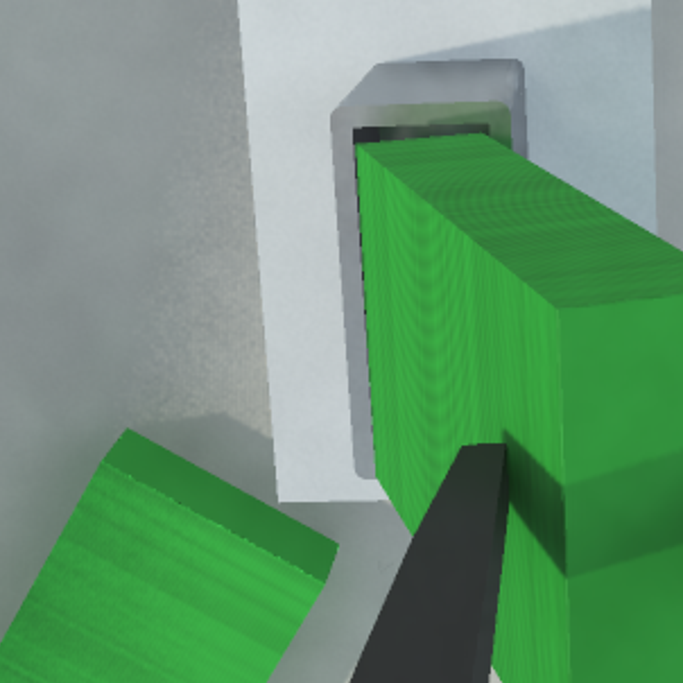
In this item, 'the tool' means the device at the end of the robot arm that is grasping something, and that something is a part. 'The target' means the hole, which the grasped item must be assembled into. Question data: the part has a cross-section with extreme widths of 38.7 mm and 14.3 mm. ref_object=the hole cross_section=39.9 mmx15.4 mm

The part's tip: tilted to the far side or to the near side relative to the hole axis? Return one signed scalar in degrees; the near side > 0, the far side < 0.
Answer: -8
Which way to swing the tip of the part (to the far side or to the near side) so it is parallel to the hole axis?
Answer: Near side
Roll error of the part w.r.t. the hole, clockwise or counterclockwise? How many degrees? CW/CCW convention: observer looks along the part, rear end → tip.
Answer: 0 degrees
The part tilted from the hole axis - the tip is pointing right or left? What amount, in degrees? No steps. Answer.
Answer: Left, 18 degrees
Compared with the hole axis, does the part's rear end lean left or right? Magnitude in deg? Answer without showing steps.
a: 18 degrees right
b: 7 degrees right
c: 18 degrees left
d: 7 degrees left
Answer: a
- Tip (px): (427, 306)
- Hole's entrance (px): (430, 295)
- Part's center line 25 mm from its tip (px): (489, 371)
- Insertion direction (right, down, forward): [0.04, -0.23, 0.97]
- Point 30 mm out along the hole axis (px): (399, 381)
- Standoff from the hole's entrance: 3.6 mm
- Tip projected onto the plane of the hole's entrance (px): (431, 297)
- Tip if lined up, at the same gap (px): (427, 304)
